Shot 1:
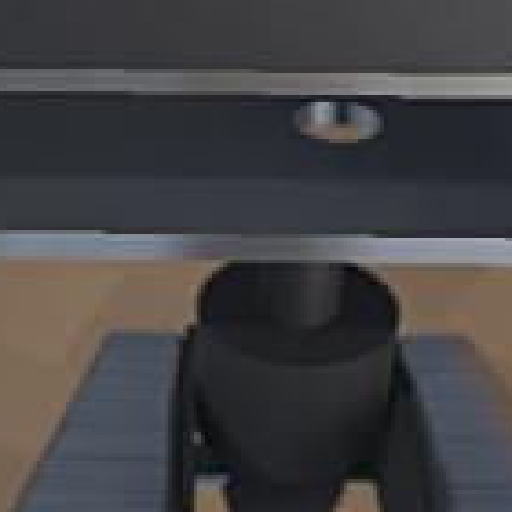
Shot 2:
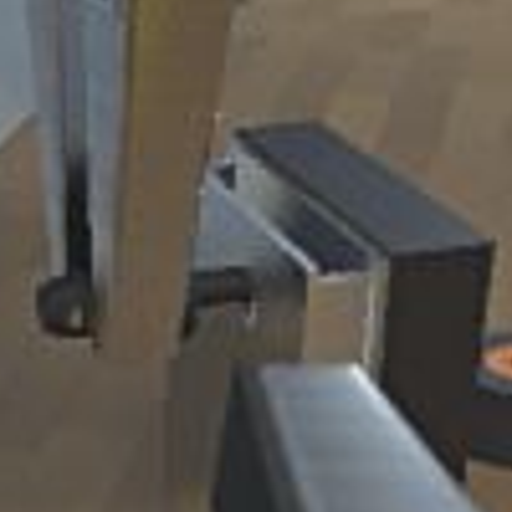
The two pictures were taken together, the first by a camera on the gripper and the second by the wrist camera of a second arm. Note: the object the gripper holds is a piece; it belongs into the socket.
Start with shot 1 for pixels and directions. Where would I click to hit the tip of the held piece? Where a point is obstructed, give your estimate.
(310, 175)
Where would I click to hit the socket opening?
(335, 144)
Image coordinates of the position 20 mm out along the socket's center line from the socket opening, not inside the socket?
(313, 342)
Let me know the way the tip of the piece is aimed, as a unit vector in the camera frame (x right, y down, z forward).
[0.01, -0.77, -0.64]
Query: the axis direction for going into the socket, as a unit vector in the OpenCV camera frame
[0.01, -0.77, -0.64]
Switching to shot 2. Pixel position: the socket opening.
(250, 313)
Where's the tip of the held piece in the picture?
(245, 283)
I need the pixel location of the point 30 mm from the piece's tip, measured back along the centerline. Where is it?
(86, 303)
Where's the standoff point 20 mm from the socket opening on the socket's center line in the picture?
(144, 327)
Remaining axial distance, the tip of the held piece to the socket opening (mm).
0.2 mm
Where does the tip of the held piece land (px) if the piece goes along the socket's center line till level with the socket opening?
(246, 283)
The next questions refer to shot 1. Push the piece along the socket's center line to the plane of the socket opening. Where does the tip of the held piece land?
(310, 174)
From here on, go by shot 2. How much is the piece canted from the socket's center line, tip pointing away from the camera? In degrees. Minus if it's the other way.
0.0
